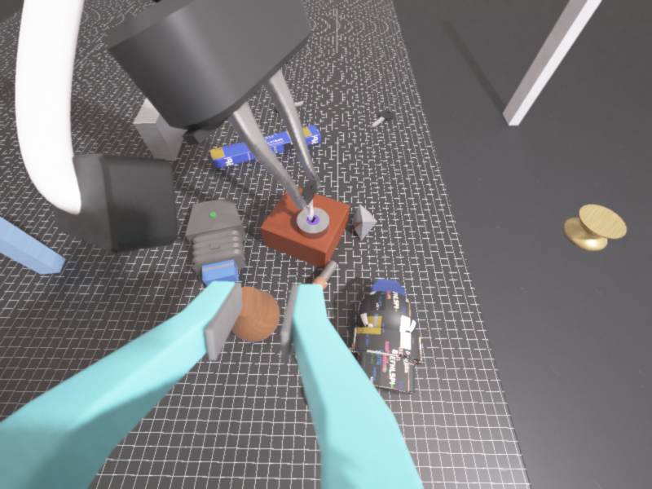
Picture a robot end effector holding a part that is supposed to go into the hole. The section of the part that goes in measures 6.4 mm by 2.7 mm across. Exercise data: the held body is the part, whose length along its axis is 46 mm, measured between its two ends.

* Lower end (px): (310, 219)
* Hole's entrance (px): (313, 219)
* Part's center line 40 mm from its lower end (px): (309, 188)
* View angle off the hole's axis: 38 deg
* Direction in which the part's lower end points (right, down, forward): [-0.02, 0.54, 0.84]
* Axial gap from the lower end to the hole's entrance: 2 mm
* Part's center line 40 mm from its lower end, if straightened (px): (309, 189)
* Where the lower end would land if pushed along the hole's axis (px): (310, 220)
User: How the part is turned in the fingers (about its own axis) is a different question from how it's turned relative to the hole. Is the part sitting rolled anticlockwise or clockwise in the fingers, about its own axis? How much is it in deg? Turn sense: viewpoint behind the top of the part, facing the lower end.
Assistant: Unclear from this view: probably between 34 deg clockwise and 10 deg anticlockwise. A closer look or another angle would help.
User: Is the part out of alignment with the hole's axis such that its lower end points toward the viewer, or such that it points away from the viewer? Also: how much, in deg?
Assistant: 0 deg
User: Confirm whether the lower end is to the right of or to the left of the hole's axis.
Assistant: Left
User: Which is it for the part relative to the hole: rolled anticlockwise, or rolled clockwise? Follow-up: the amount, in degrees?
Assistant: Can't tell exactly from this view: probably between 34 deg clockwise and 10 deg anticlockwise. A closer look or another angle would help.
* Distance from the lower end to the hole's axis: 2 mm
